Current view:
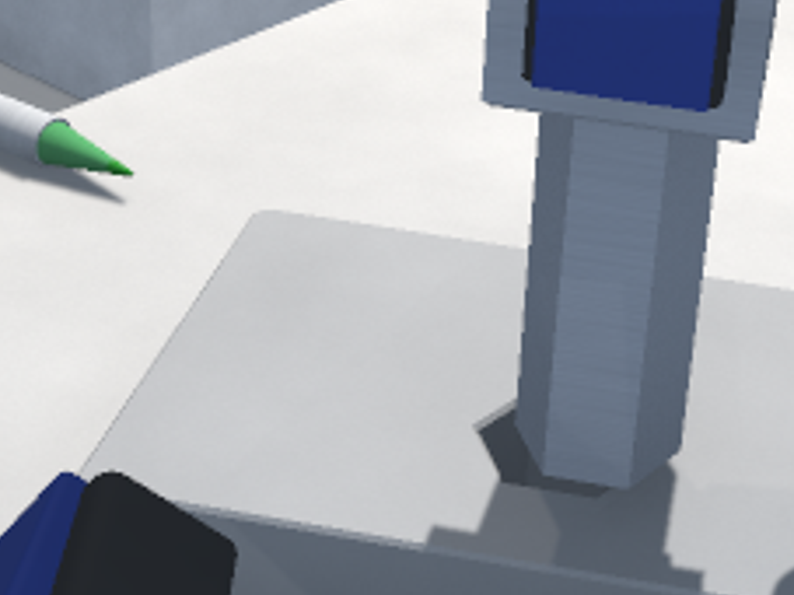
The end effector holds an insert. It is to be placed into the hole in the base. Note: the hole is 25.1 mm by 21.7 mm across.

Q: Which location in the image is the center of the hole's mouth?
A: (562, 440)
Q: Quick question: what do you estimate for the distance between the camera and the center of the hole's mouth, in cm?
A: 27.3 cm
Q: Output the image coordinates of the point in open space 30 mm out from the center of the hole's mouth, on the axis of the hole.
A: (579, 262)
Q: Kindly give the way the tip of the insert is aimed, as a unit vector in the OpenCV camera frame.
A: [-0.09, 0.91, 0.41]
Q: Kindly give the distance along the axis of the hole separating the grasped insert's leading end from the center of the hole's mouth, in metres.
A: 0.0028 m
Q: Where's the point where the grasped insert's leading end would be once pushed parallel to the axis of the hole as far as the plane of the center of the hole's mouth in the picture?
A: (595, 453)
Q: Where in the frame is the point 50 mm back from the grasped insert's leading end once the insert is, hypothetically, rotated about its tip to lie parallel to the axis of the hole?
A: (629, 125)
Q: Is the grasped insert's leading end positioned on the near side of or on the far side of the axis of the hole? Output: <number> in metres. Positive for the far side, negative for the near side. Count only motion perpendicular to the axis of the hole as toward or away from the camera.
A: -0.0022
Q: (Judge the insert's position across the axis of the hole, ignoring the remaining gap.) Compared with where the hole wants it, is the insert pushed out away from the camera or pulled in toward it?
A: Pulled in
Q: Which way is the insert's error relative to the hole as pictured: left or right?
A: Right
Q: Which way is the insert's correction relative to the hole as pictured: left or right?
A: Left
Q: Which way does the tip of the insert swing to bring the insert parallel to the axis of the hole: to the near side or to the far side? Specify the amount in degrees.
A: 0°
